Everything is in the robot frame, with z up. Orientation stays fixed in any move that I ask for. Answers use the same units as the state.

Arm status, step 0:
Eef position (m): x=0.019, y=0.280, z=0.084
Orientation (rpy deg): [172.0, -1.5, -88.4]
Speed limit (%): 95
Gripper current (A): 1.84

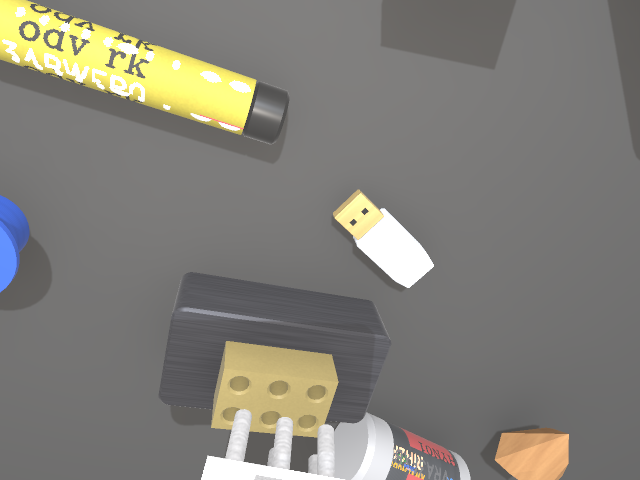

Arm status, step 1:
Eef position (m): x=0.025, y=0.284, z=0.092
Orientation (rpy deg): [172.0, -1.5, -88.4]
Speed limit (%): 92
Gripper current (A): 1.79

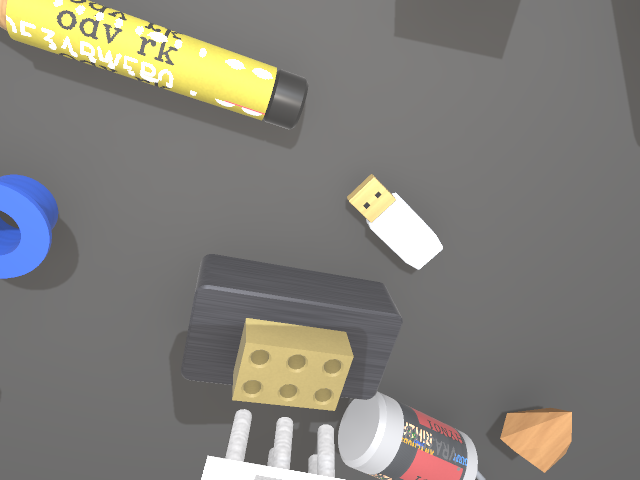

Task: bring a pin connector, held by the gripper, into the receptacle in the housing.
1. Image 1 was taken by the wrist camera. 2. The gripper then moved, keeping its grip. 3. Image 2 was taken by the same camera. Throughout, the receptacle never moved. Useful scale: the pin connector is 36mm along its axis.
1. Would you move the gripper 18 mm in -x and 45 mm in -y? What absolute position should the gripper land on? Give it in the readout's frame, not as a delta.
x=0.007, y=0.239, z=0.092
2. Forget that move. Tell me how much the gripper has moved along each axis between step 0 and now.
x=0.006, y=0.004, z=0.008
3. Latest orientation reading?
[172.0, -1.5, -88.4]
